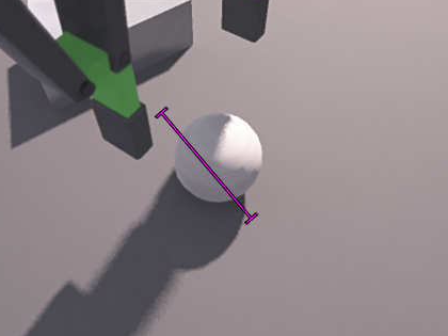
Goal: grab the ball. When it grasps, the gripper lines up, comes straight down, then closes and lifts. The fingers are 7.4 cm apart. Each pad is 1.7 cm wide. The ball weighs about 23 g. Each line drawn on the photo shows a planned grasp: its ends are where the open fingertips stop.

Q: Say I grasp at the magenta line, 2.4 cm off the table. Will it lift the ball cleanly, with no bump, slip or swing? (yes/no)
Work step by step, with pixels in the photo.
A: Open fingertips: (161, 112) and (251, 218)
Way in: clear.
The fingers overlap it by 1.8 cm from their tips.
Width at the pads: 4.0 cm
Once gripped, the pads press on it about 10° from head-on.
Weight: about 23 g
Center of mass: (217, 157), 0.8 cm horizontally from the middle of where it's gripped
The pads can hold that.
Answer: yes
